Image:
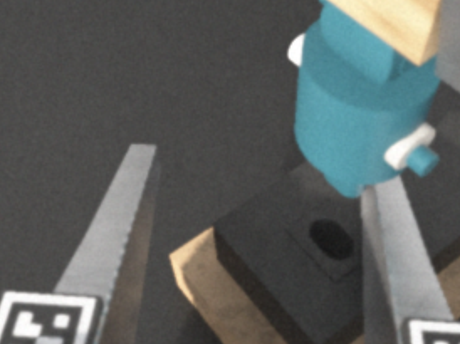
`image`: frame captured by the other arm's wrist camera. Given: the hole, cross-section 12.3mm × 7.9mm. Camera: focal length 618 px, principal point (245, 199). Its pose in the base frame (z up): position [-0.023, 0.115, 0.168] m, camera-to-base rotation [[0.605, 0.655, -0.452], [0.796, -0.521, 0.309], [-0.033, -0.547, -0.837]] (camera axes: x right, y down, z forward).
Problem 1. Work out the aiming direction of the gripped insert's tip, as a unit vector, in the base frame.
[-0.03, 0.01, -1.00]

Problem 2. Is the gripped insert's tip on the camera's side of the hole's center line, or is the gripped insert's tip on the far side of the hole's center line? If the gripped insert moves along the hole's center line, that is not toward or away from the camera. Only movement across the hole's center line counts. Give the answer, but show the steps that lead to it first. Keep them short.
Tip at (344, 180), hole at (331, 238)
Gap along the axis ≈ 13.1 mm
Pushed straight in, it lands at (339, 211)
Its miss has a component of 28.0 px away from the camera
Scale that way ≈ 3.54 px/mm
Offset = 28.0 / 3.54 = 7.9 mm
So: far side

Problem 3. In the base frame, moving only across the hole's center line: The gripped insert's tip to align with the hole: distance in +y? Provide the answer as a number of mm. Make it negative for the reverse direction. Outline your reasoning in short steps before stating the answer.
Move right ≈ -0.6 mm, along [0.77, 0.64, 0.00]
Move away from the camera ≈ -7.9 mm, along [-0.64, 0.77, 0.00]
y: -0.6 × 0.64 + -7.9 × 0.77 = -6.5 mm
So: -6.5

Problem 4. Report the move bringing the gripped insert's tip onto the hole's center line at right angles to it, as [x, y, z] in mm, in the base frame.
[4.7, -6.4, 0.0]

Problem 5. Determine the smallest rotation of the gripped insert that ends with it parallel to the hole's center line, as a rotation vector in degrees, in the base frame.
[0, -2, 0]

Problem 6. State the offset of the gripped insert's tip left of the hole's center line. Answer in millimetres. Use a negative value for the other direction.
-0.6

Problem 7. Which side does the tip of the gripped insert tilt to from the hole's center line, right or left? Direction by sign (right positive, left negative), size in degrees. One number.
-1

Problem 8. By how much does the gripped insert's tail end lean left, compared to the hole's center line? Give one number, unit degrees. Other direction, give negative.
-1

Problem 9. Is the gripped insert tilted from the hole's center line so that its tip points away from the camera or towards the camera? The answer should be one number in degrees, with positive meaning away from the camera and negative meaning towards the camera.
1

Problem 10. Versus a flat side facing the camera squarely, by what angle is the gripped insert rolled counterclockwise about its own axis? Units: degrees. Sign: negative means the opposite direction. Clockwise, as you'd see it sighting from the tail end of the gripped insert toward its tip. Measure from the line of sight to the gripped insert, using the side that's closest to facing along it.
-36
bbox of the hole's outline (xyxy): [309, 218, 355, 259]
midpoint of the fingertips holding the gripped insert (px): (386, 18)
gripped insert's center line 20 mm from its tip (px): (356, 124)
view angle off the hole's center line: 30°
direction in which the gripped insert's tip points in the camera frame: [0.02, 0.53, 0.85]
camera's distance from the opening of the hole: 14.9 cm
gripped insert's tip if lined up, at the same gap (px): (337, 208)
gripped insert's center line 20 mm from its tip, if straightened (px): (354, 122)
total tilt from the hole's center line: 2°
